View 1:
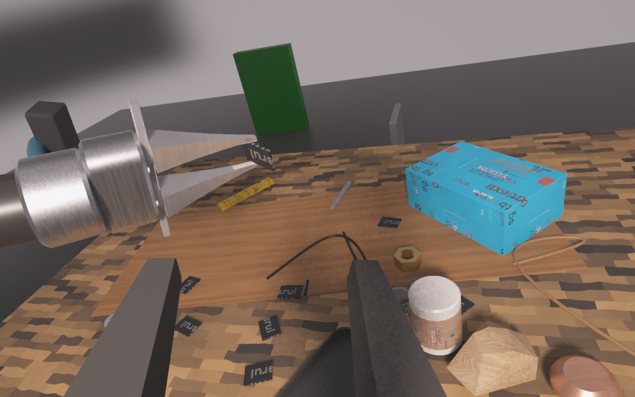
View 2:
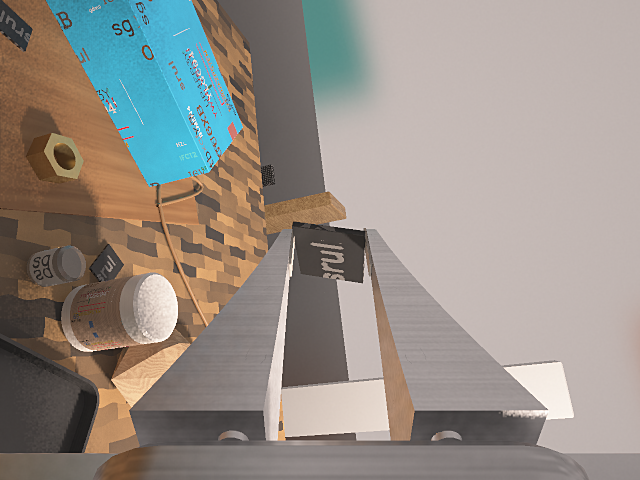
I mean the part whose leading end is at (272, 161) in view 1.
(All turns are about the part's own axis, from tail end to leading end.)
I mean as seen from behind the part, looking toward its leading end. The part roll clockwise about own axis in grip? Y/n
Yes

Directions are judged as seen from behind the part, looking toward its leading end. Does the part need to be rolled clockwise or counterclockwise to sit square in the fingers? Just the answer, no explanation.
Counterclockwise

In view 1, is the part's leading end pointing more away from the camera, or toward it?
Toward

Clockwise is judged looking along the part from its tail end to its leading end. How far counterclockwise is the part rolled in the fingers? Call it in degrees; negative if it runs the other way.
-12

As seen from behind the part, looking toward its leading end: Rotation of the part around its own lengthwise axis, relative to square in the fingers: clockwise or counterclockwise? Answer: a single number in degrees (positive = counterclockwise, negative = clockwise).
-12
